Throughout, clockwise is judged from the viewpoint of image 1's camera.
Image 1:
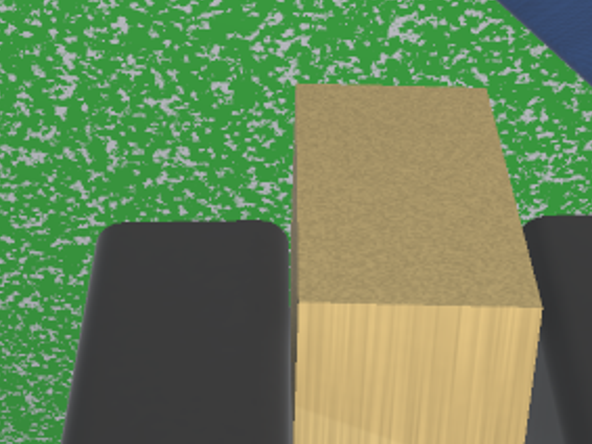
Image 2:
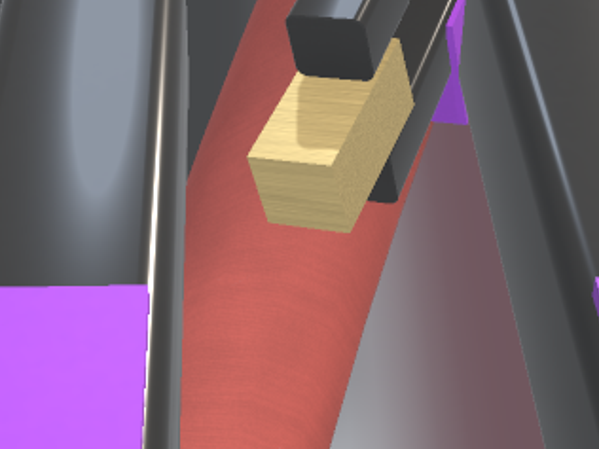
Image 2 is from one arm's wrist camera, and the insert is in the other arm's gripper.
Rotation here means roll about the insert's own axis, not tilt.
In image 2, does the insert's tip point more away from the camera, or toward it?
Toward

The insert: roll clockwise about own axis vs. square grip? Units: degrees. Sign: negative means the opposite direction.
2

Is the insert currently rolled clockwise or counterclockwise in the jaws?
Clockwise
